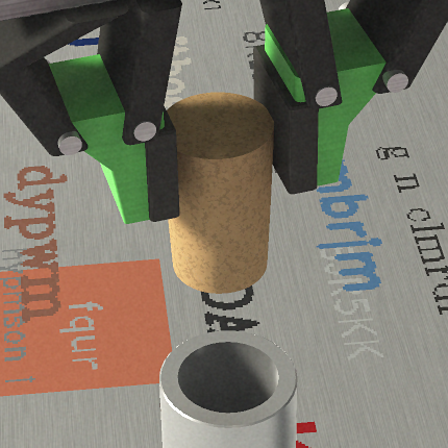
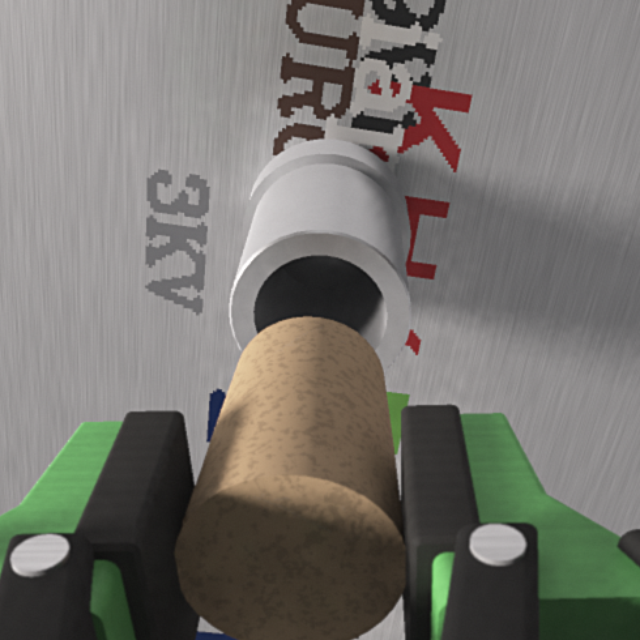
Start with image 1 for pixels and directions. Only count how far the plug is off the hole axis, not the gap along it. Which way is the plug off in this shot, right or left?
It's off to the left.
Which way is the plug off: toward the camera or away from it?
Away from the camera, 4.6 mm.
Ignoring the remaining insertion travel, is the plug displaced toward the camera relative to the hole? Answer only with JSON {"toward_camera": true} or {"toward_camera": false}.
{"toward_camera": false}
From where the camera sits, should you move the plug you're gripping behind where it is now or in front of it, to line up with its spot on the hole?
In front
